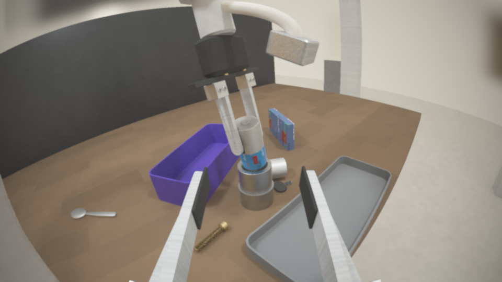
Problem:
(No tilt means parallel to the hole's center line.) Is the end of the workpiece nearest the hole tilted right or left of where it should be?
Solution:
right
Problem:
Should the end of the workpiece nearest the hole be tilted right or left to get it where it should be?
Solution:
left
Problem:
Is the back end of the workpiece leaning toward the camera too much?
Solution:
Yes
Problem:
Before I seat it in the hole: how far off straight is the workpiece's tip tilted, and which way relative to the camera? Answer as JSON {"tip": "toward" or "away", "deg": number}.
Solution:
{"tip": "away", "deg": 9.6}
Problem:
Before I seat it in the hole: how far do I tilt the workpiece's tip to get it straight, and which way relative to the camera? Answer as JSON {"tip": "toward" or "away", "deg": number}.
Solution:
{"tip": "toward", "deg": 9.6}
